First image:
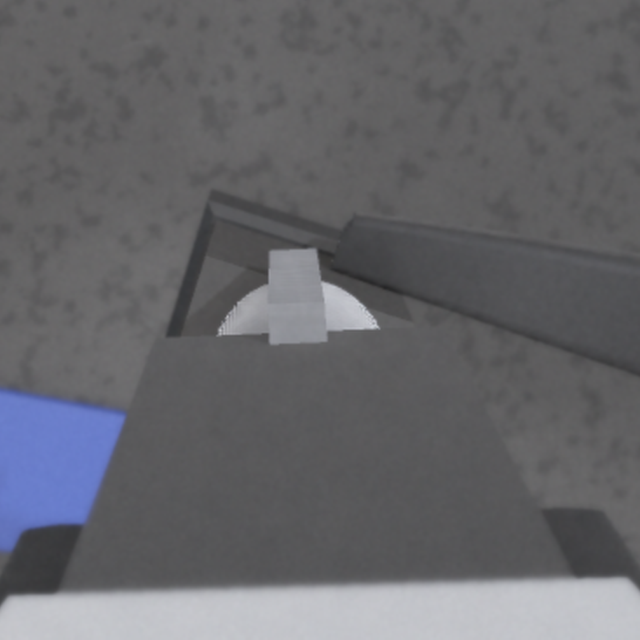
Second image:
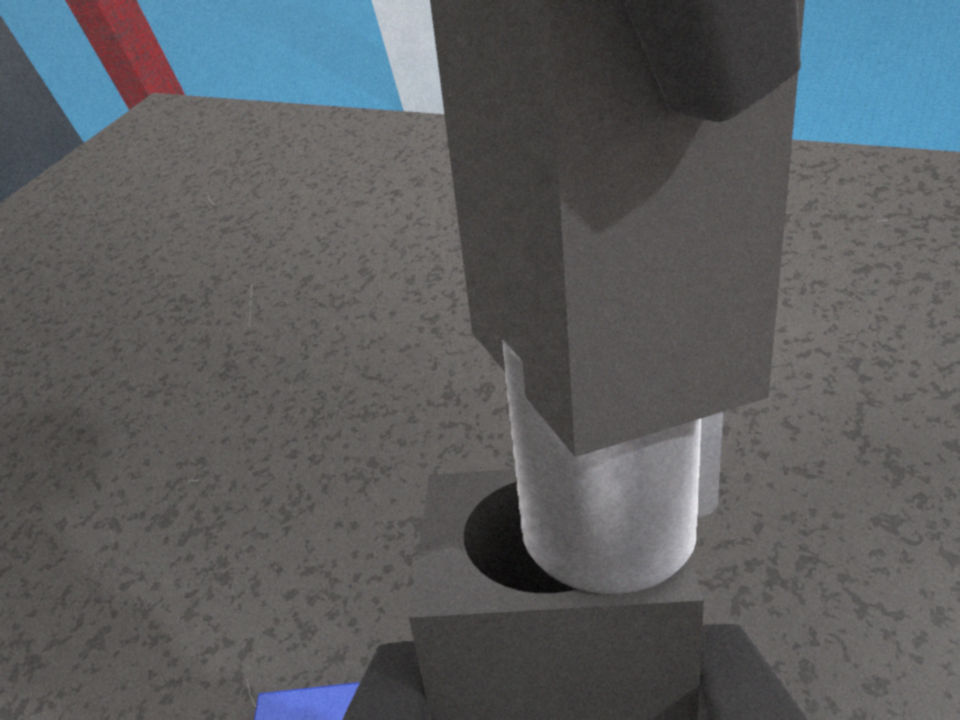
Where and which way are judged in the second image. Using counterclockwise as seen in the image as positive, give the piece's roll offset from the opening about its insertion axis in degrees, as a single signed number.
20.6

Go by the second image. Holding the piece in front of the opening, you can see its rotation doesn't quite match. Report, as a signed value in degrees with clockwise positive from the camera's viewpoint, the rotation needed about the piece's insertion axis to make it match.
+20.6 degrees

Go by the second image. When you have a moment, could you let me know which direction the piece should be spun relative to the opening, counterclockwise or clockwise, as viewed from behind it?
Clockwise

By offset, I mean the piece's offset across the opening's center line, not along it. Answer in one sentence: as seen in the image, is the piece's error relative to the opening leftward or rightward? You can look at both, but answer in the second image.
Its error is rightward.

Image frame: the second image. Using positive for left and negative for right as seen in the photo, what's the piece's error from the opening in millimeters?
-5.3 mm

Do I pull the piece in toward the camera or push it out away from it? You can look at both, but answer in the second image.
Push it out away from the camera, 0.8 mm.

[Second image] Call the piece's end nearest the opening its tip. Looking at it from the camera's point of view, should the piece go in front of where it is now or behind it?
behind
